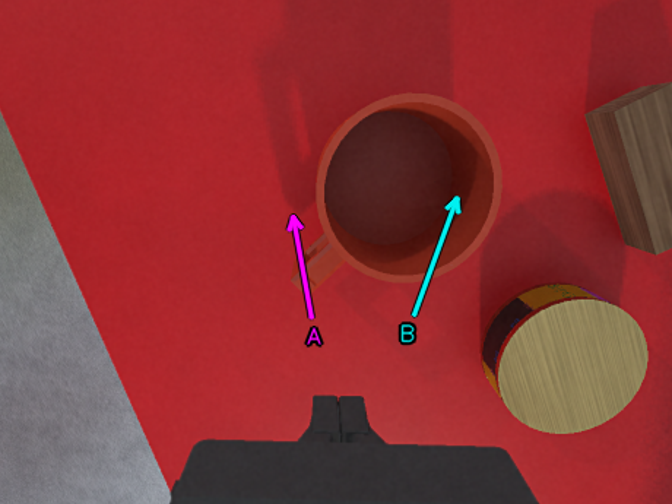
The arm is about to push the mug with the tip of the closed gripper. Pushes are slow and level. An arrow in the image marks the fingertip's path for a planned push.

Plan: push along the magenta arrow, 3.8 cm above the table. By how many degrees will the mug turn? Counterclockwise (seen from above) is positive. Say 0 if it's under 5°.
-31
